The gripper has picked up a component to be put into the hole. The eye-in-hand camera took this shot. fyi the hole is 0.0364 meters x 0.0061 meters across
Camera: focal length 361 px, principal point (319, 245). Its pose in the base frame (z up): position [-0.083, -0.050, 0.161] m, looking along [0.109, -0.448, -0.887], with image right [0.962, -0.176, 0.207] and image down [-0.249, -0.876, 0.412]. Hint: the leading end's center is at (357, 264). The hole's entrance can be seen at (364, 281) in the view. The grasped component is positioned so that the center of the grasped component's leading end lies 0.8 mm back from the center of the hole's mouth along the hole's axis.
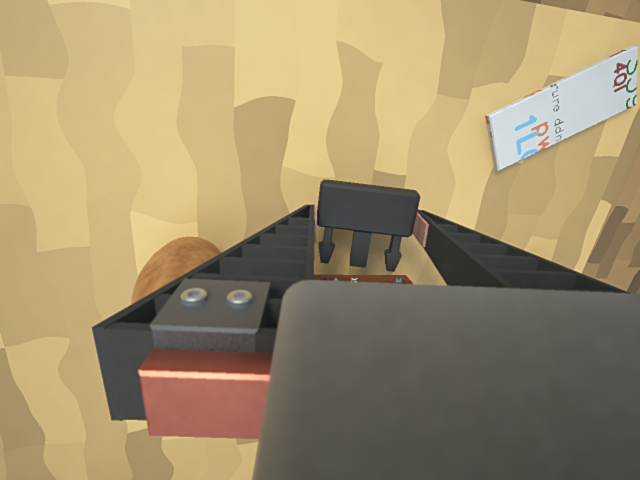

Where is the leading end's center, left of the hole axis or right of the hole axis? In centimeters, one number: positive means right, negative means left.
-0.44
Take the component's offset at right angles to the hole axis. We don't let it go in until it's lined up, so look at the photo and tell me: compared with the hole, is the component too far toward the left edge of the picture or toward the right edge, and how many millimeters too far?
Toward the left edge, 4.4 mm
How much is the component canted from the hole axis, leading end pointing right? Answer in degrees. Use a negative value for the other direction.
1
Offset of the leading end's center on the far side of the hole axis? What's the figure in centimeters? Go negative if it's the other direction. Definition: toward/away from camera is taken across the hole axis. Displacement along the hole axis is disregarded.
1.31
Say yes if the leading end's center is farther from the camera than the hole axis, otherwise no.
Yes
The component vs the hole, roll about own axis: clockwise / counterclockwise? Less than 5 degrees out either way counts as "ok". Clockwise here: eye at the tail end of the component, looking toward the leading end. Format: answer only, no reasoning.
Clockwise
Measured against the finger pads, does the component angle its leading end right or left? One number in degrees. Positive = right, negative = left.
-3
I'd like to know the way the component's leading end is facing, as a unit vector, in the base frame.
[-0.28, -0.96, -0.01]
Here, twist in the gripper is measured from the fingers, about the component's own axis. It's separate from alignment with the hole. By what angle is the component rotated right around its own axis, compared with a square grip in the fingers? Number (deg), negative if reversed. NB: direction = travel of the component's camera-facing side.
-4
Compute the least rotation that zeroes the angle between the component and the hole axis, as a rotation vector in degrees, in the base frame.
[-1, 0, -1]
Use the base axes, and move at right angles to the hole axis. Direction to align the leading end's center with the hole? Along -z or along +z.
+z
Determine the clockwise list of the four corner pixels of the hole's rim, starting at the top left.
(319, 278), (402, 278), (409, 285), (322, 285)
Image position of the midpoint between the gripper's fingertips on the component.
(363, 217)
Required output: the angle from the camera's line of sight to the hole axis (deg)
62 degrees
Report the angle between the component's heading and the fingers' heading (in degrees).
87 degrees
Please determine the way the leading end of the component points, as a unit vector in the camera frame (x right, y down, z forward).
[-0.10, 0.91, 0.41]
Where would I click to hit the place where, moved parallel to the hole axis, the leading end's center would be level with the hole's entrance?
(357, 266)
